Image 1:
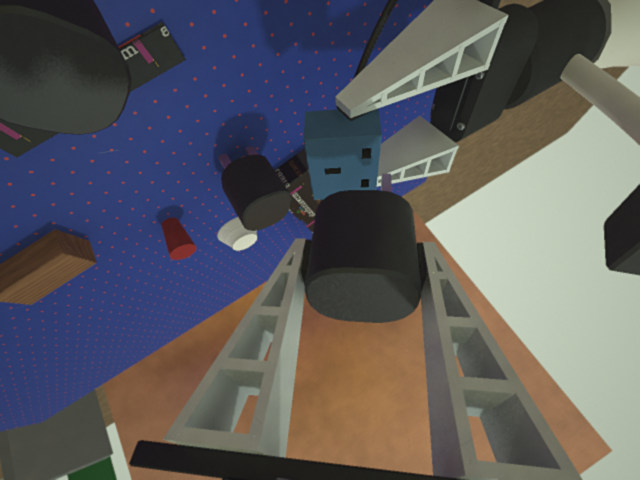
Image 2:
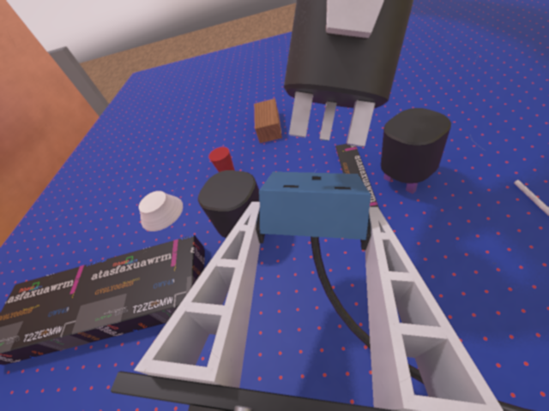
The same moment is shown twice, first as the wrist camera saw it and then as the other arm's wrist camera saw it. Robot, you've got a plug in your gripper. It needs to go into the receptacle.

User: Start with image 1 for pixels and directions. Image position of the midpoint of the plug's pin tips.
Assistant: (364, 196)

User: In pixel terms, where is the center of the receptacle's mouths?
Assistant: (347, 170)

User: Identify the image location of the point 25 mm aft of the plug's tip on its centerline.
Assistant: (363, 236)

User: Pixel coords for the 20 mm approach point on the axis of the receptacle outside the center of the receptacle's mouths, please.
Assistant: (348, 200)

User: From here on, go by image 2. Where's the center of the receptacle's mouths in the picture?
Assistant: (316, 181)

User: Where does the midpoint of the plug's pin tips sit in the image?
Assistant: (324, 140)

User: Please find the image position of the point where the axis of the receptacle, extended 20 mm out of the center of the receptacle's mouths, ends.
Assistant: (318, 137)

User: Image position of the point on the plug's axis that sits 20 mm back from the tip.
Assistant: (334, 89)

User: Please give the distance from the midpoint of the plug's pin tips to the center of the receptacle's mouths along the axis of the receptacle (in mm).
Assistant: 19.5

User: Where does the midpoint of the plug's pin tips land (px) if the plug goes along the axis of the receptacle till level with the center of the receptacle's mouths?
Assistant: (322, 186)

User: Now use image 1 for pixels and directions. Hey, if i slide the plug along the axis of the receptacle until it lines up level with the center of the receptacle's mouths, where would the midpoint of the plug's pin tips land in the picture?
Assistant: (361, 166)

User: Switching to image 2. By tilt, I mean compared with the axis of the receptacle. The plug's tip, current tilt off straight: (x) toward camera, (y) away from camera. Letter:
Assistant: x

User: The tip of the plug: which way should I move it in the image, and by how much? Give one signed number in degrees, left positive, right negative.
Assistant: -8°

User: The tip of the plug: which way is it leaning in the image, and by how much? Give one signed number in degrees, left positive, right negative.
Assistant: 8°

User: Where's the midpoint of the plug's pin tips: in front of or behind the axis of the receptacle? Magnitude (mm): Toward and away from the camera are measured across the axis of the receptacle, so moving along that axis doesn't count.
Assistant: 7.3 mm in front

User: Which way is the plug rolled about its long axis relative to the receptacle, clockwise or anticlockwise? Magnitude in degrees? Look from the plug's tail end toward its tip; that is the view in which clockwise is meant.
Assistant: 1° anticlockwise

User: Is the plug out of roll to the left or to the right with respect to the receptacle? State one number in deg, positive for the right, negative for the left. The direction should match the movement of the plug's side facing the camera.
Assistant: 1

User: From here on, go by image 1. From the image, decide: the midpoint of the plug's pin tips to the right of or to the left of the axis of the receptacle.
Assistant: right

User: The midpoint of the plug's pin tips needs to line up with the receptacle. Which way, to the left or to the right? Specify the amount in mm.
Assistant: 7.4 mm left
